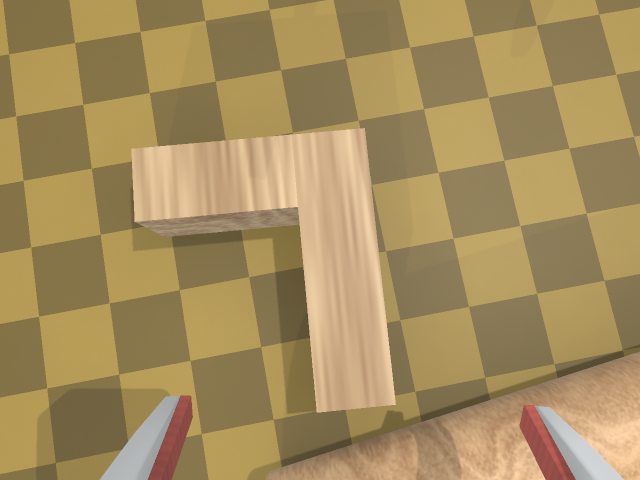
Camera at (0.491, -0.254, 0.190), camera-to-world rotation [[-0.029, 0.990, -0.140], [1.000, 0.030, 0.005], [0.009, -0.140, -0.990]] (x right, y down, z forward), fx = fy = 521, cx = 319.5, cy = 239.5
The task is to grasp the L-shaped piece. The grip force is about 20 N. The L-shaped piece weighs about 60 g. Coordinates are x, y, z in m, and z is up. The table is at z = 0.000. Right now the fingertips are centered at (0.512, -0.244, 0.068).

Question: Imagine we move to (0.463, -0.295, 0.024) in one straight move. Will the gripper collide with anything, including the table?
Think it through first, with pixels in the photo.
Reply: Path of the gripper's tip: (356, 410) to (189, 222)
Height above the table: 0.068 m to 0.024 m
After 0.066 m, a finger hits the L-shaped piece at (339, 264).
Answer: Yes

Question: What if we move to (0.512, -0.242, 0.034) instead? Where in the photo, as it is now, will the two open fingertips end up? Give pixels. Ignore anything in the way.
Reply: (226, 384) and (480, 391)

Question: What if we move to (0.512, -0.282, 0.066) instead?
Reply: (26, 399) and (349, 408)

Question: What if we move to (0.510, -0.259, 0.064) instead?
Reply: (132, 393) and (448, 402)
